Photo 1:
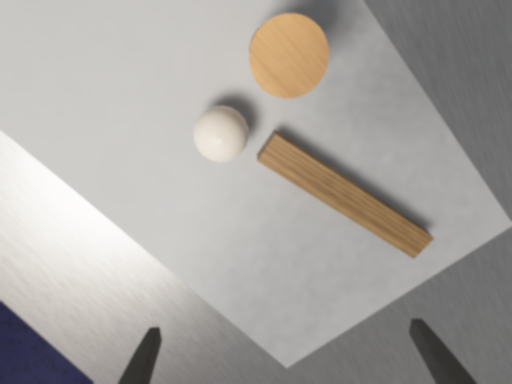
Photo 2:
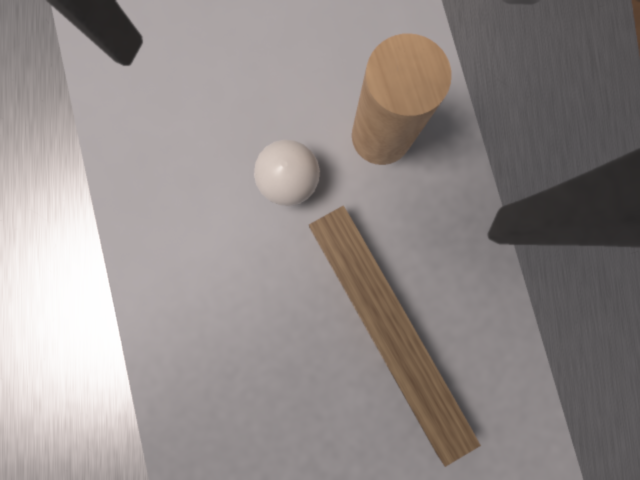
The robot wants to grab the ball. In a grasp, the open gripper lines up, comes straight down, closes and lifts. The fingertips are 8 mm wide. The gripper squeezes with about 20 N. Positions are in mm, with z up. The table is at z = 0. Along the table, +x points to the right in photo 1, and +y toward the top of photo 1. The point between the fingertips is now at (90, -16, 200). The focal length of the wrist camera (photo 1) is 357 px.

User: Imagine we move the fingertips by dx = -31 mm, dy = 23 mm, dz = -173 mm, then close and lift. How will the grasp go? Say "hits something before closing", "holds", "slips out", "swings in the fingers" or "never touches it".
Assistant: holds

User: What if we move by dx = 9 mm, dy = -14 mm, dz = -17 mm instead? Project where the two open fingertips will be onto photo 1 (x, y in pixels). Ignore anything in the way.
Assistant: (196, 326) and (409, 319)

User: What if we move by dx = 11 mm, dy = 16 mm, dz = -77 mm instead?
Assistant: (210, 200) and (376, 195)
